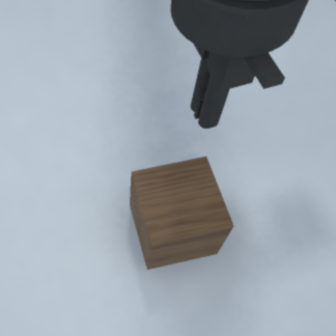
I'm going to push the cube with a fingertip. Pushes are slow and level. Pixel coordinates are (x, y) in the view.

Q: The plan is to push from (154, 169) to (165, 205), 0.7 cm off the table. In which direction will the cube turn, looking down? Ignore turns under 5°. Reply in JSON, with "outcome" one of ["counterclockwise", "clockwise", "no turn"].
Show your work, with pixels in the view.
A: In the view, it goes mostly down.
The center of mass is at (176, 214). Projected to the push's height, it's at (172, 225).
The push's line passes through the center of mass.
Pushing down, through the center of mass, slides it with almost no turn.
Answer: {"outcome": "no turn"}
